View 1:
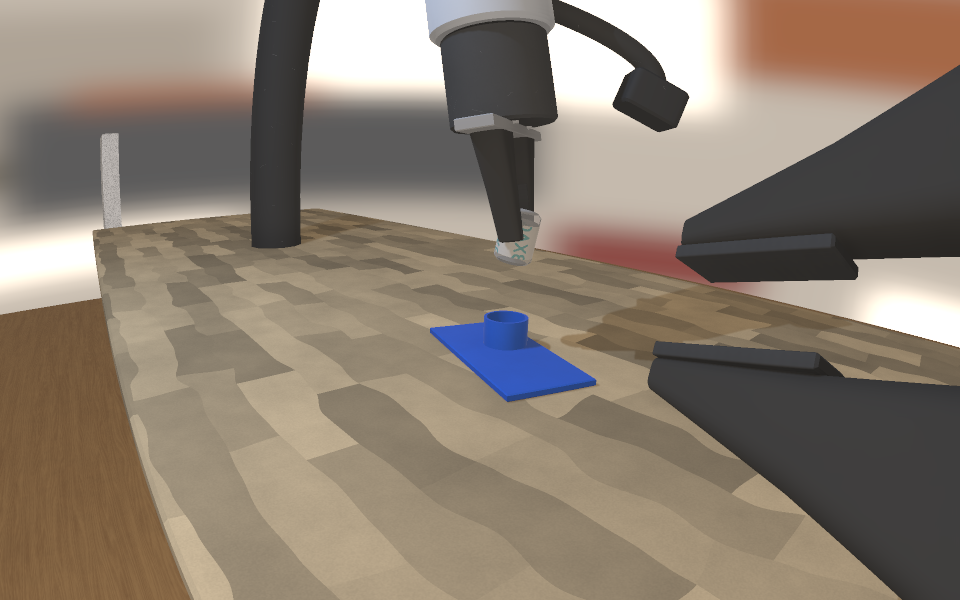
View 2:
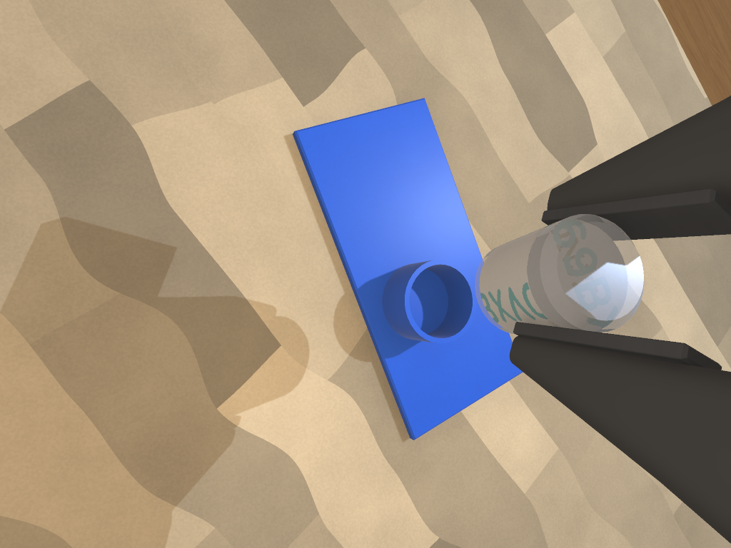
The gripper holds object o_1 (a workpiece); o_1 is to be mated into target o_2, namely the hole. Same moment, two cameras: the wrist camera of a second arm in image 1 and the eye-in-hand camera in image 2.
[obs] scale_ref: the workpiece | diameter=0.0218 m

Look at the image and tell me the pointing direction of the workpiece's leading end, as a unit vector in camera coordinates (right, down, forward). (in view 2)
[-0.22, 0.16, 0.96]

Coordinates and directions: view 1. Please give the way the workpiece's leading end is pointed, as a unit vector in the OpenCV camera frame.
[-0.21, 0.93, 0.32]

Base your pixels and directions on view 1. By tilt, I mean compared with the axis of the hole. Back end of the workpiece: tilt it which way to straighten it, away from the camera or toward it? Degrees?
Away from the camera, 3.7°

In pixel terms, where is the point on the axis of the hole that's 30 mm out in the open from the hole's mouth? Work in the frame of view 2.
(506, 300)

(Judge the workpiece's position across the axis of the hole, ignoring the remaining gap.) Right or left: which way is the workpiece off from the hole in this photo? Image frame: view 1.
It's off to the right.

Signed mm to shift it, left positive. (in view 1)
1.7 mm

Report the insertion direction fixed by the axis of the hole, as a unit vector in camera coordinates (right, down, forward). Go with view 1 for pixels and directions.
[-0.03, 0.97, 0.25]

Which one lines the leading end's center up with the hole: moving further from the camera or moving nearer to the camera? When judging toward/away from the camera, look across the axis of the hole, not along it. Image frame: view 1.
Further

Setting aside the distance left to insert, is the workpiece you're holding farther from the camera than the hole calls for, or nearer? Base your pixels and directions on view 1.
Nearer

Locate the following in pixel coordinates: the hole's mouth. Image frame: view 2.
(442, 301)

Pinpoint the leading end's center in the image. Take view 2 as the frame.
(512, 289)

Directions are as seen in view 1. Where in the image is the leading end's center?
(511, 260)

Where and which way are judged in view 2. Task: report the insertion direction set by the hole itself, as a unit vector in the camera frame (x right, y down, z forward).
[-0.39, 0.07, 0.92]

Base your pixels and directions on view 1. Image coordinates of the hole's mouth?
(506, 316)

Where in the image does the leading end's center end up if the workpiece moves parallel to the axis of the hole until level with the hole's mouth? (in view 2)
(437, 292)

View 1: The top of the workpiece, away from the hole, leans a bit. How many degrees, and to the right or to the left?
10.4° to the right

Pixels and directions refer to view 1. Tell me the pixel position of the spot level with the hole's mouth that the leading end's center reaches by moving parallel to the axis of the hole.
(509, 318)

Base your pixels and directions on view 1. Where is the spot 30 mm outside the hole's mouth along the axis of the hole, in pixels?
(508, 267)

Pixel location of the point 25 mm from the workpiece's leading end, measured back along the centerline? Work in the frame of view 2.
(583, 274)

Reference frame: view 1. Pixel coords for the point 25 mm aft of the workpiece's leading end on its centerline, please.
(521, 218)
